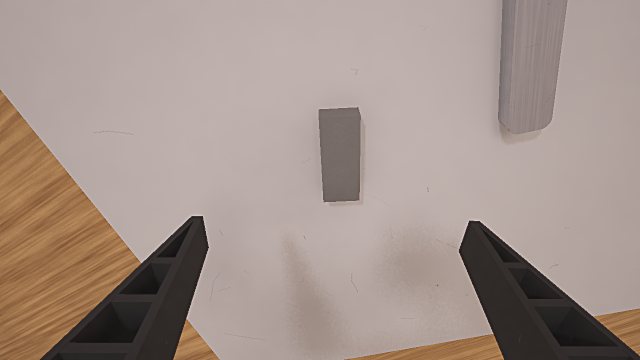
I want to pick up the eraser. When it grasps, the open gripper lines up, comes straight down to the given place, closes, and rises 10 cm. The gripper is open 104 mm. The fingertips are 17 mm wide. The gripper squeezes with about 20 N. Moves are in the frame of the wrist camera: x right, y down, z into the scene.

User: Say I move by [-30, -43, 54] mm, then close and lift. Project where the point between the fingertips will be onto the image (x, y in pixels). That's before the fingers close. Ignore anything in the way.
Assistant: [276, 141]

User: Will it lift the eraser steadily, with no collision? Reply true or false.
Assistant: true

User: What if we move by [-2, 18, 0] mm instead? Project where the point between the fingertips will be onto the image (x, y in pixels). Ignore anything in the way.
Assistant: [330, 279]

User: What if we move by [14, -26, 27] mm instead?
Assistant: [362, 171]
